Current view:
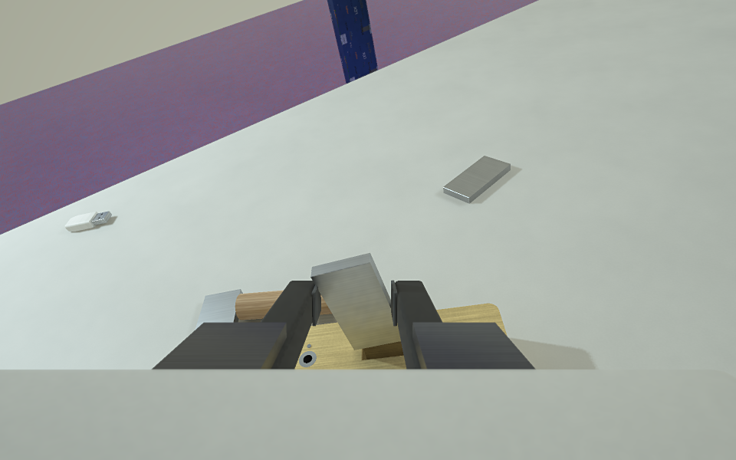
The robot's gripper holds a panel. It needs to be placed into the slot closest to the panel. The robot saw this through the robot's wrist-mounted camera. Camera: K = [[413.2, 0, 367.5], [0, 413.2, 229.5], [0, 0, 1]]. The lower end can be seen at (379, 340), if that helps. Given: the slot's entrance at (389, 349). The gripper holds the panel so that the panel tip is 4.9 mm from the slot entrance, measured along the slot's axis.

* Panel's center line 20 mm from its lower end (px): (365, 313)
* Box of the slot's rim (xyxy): [362, 338, 419, 359]
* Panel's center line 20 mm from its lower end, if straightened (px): (371, 312)
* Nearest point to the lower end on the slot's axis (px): (388, 343)
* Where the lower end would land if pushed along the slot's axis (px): (381, 346)
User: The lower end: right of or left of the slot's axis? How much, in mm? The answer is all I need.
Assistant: 3.5 mm left
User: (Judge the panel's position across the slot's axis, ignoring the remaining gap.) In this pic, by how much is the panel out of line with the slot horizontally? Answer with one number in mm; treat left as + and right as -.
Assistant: +3.5 mm
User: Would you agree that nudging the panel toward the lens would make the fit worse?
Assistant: No
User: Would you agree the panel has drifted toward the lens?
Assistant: No
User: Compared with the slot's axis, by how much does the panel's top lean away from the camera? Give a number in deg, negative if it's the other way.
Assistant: 2
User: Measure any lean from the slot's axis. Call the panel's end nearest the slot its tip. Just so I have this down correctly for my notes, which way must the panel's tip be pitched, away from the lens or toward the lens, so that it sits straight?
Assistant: Away
